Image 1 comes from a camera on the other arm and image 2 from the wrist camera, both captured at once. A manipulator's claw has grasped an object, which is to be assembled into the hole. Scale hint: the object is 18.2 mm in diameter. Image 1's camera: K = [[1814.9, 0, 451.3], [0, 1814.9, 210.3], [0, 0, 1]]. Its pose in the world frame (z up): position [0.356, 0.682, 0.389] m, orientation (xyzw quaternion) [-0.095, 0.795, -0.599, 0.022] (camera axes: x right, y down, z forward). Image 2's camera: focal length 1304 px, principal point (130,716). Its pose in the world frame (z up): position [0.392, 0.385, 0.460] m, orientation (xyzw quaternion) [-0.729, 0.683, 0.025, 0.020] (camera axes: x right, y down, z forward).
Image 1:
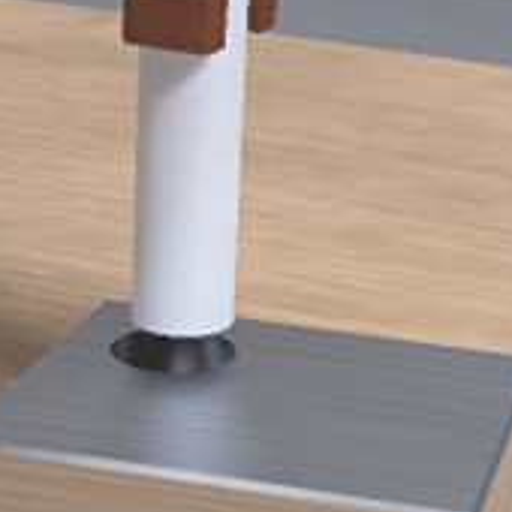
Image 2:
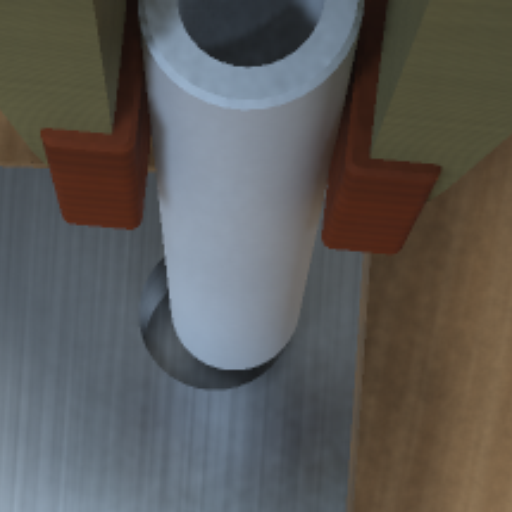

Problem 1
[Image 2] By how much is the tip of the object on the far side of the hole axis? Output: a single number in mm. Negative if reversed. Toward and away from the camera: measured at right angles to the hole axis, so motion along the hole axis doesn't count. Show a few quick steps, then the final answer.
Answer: Image 2: tip at (235,306), hole at (216,313)
Image 1: tip at (182,318), hole at (173,349)
Let g be the gap along the axis, d the offset away from image 2's camera, and s the offset to the right in image 2
s ≈ 2.7 mm
In image 2 it looks 0.9 mm out along the axis: 0.29 g + 0.96 d - 0.02 s = 0.9
In image 1 it looks 5.7 mm out along the axis: 0.93 g + 0.1 d + 0.35 s = 5.7
Solving: g = 5.2 mm, d = -0.6 mm
Final answer: -0.6
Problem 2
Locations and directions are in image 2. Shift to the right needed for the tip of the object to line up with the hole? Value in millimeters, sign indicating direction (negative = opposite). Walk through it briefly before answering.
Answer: Tip at (235,306), hole at (216,313)
Gap along the axis ≈ 5.2 mm
Pushed straight in, it lands at (234,317)
Its miss has a component of 18.7 px to the right
Scale that way ≈ 6.87 px/mm
Offset = 18.7 / 6.87 = 2.7 mm
Final answer: -2.7
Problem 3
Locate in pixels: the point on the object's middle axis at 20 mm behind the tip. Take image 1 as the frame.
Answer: (186,212)
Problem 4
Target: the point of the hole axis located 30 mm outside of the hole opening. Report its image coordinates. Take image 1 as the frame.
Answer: (179,189)
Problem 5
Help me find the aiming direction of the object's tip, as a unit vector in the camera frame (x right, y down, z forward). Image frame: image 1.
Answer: [-0.08, 0.96, 0.28]
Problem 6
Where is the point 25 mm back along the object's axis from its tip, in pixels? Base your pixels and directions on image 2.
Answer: (238,243)
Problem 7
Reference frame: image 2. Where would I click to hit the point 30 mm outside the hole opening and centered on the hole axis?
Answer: (216,238)
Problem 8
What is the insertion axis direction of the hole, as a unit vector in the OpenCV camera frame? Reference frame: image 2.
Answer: [0.06, 0.00, 1.00]
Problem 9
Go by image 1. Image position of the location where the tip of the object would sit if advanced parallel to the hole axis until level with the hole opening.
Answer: (181,345)
